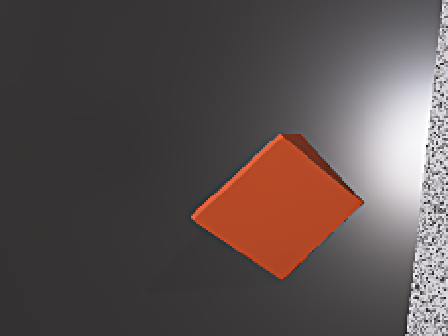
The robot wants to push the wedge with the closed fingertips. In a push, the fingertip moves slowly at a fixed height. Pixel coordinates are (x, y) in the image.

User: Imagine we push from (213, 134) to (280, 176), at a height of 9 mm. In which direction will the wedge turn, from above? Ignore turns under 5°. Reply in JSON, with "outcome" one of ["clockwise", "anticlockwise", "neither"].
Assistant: {"outcome": "clockwise"}
